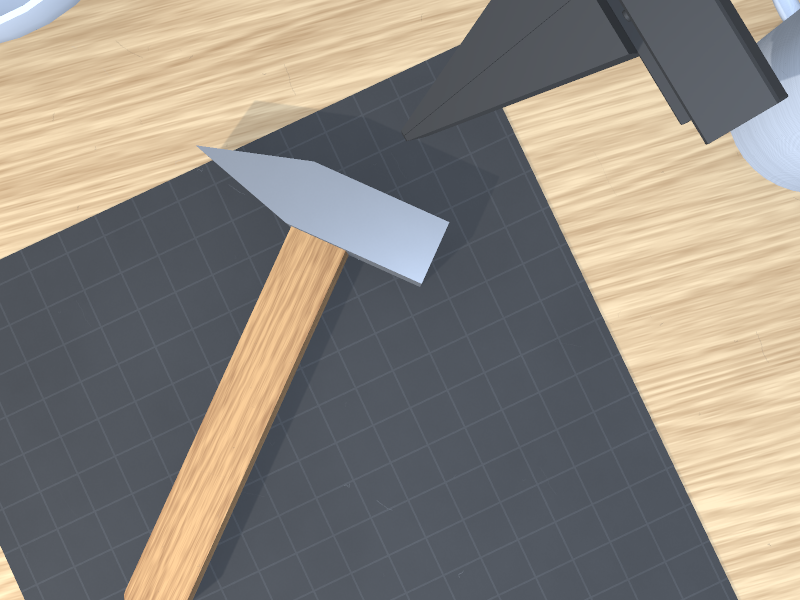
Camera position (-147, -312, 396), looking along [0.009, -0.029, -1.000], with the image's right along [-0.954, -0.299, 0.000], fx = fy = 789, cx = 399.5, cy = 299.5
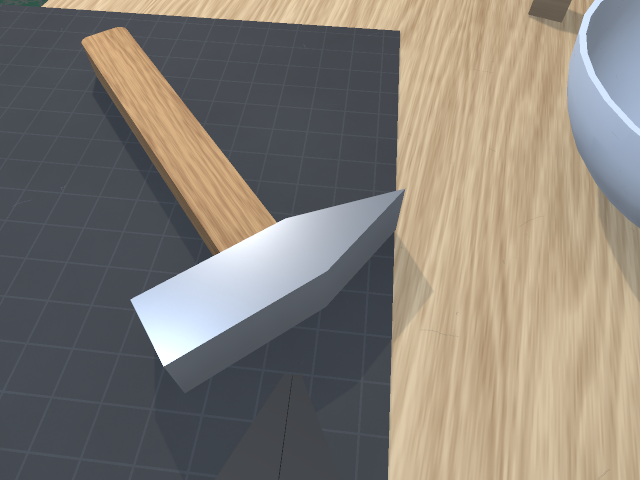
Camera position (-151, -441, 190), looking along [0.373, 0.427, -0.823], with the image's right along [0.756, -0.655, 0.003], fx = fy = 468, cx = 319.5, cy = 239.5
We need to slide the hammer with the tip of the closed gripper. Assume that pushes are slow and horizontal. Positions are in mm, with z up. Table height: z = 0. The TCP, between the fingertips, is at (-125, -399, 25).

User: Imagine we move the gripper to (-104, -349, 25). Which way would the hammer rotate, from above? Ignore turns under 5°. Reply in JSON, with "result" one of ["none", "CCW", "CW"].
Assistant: {"result": "none"}

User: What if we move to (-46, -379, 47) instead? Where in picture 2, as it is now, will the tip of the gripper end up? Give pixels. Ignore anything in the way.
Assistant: (415, 205)

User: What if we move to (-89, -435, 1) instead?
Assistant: (428, 419)

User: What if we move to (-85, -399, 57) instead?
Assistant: (384, 283)
